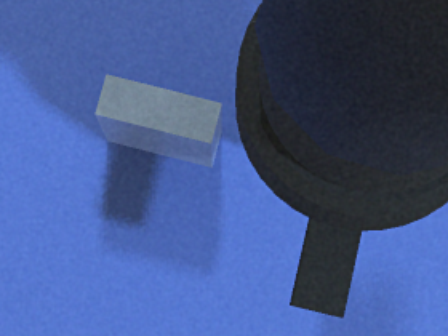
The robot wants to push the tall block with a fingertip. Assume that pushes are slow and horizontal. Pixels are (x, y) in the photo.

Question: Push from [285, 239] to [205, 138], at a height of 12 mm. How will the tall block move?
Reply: It slides, and turns counterclockwise by about 10° (seen from above).
